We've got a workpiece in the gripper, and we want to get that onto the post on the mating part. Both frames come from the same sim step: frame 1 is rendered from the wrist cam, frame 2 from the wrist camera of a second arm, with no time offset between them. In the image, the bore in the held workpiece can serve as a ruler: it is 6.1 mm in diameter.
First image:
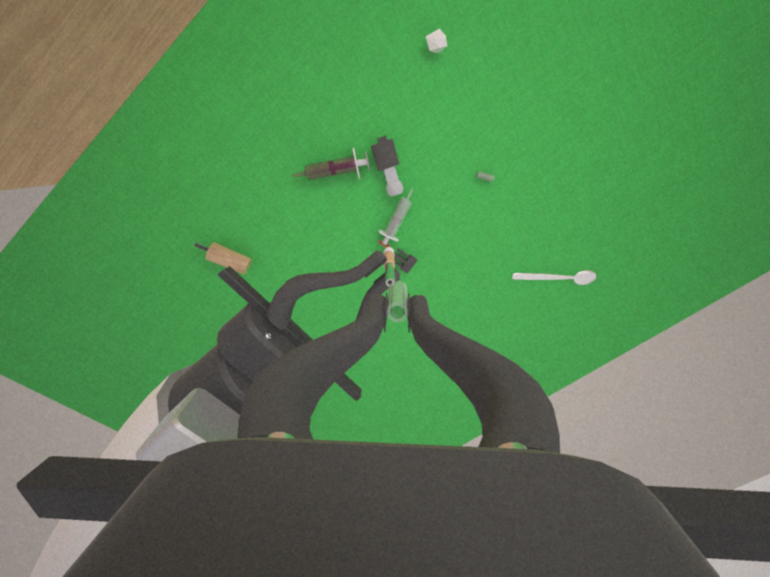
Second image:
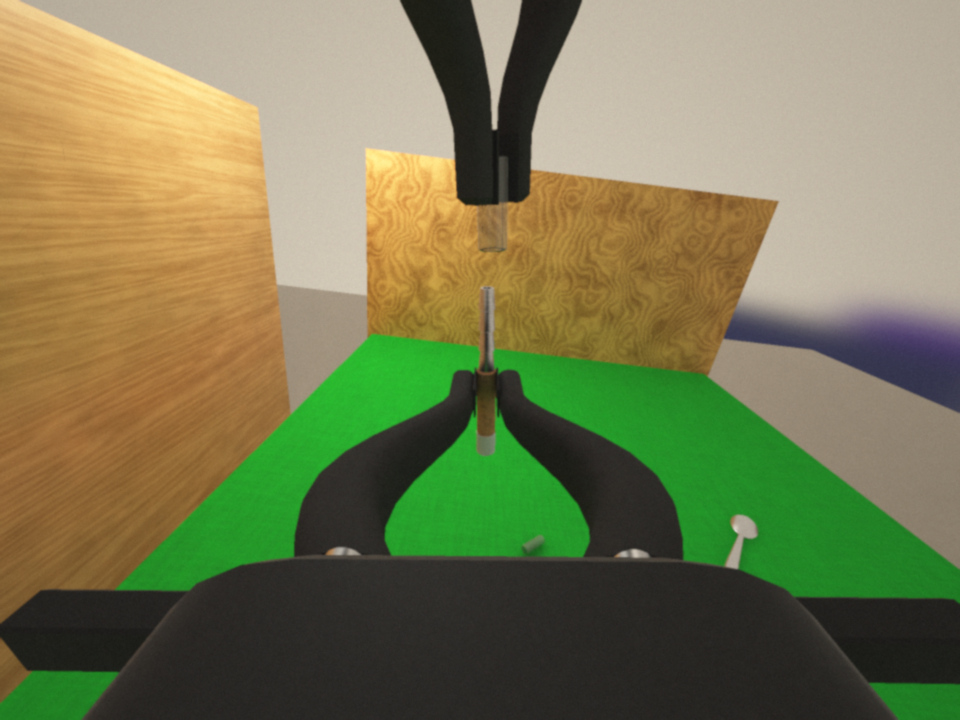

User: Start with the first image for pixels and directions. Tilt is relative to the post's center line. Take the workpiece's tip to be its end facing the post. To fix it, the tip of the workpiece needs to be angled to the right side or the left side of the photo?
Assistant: It needs to be angled to the left side.

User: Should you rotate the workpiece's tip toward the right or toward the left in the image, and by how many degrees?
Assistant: Toward the left, 3°

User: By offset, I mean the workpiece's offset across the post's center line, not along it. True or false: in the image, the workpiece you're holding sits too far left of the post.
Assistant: False

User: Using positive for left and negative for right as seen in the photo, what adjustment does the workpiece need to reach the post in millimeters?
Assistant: +3.7 mm

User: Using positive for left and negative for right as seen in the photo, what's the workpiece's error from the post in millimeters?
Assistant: -3.7 mm
